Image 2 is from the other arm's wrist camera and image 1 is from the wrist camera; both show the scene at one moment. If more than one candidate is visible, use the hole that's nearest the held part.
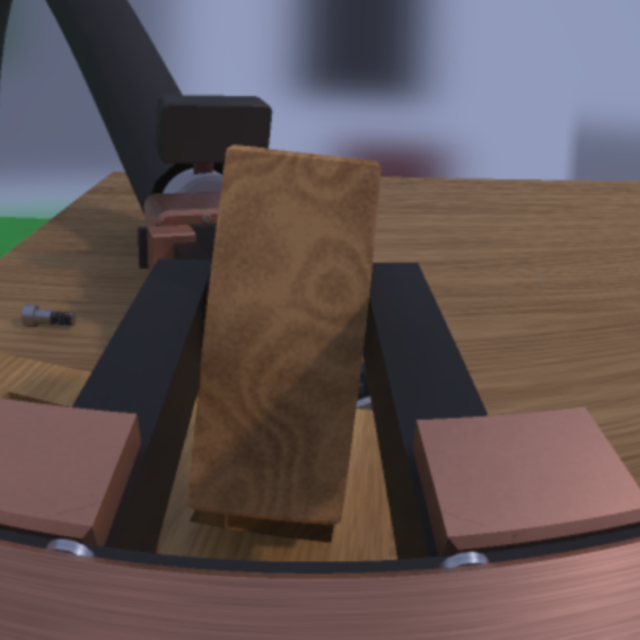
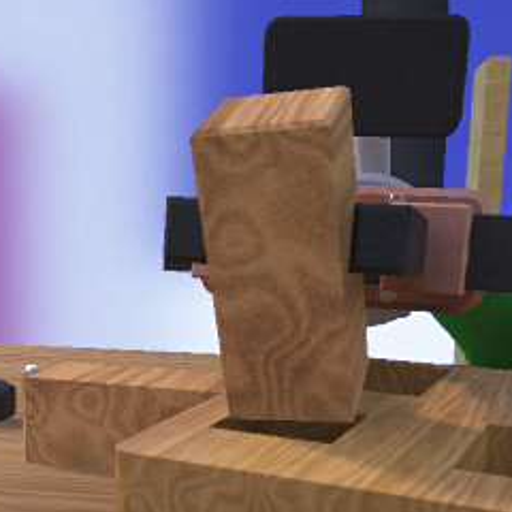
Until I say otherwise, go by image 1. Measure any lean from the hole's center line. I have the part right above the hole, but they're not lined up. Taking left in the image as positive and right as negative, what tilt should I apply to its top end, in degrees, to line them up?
4.8°
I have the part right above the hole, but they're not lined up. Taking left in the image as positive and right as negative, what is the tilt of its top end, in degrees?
-4.8°
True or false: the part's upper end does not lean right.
false
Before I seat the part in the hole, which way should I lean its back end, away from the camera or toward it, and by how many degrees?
Toward the camera, by 17.4 degrees.
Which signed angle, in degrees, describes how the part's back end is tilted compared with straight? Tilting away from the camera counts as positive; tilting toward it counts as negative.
+17.4°
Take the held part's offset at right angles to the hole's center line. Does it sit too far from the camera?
No.
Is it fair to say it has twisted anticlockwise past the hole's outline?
Yes
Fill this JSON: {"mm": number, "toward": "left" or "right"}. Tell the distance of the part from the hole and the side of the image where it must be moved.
{"mm": 1.5, "toward": "right"}
